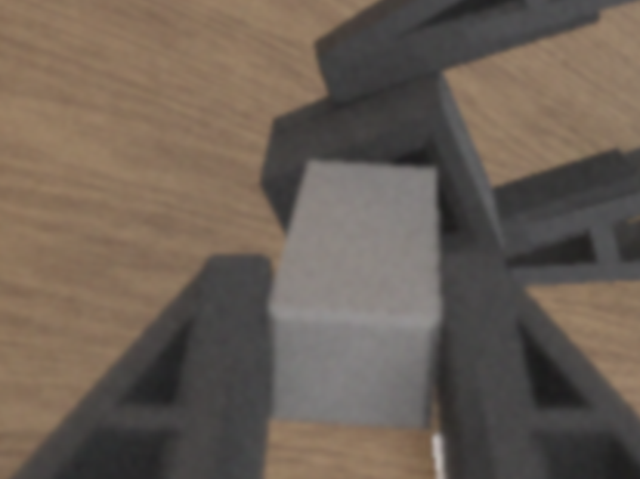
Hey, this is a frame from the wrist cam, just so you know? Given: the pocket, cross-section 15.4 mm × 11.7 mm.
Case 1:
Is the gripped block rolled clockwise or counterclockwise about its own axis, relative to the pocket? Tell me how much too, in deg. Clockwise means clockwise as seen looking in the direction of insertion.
Clockwise, 27°

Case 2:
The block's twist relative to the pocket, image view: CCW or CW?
CW

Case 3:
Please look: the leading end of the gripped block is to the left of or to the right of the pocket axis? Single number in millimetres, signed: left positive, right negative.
+1.6

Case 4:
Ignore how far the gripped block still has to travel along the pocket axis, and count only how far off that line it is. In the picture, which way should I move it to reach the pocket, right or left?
right

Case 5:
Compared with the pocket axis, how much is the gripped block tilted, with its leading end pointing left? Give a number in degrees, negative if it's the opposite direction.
-2

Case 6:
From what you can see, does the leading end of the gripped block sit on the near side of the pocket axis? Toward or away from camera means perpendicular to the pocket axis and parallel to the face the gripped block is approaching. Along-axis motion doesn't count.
Yes

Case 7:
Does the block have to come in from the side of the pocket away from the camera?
No

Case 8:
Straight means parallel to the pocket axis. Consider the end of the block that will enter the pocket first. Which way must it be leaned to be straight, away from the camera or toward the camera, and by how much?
Toward the camera, 5°

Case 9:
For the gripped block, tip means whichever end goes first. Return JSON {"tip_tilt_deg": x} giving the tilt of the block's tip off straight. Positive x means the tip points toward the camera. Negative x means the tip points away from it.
{"tip_tilt_deg": -5}

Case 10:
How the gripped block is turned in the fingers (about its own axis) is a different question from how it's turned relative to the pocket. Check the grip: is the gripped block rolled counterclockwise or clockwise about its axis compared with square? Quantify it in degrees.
Clockwise, 3°
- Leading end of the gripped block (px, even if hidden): (369, 207)
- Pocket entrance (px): (383, 217)
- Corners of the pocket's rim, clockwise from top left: (303, 199), (423, 151), (461, 235), (343, 281)
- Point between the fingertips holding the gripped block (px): (354, 313)
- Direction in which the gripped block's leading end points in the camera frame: [0.02, -0.40, 0.92]
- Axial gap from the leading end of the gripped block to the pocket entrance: 6.4 mm
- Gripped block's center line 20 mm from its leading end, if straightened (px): (368, 282)
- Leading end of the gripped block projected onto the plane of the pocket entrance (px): (369, 186)
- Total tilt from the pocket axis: 5°
